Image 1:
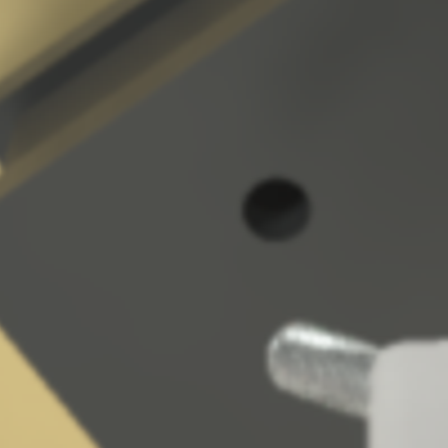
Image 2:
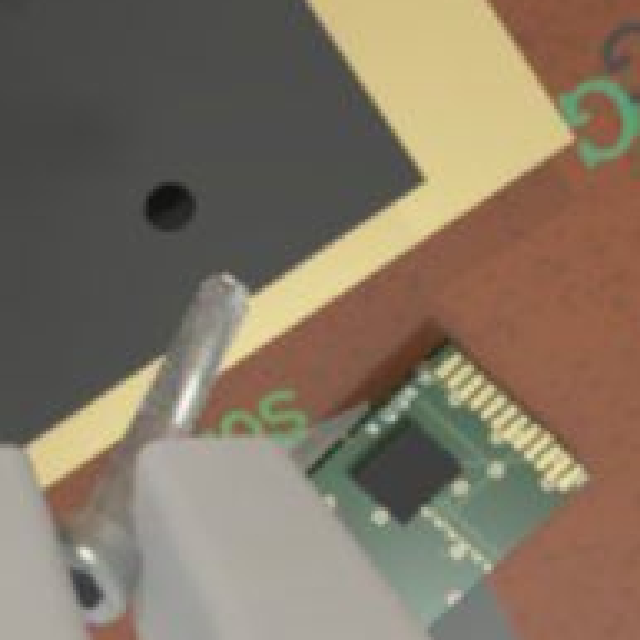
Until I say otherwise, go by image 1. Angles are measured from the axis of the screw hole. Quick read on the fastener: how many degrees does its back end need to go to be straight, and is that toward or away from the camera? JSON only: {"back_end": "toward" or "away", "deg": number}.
{"back_end": "away", "deg": 14}
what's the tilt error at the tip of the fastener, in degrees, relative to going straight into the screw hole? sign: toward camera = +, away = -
-14°
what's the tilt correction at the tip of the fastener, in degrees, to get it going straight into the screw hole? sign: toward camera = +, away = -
+14°
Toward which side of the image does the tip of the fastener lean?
Left
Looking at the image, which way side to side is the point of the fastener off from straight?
Left
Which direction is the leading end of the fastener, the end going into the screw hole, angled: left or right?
left
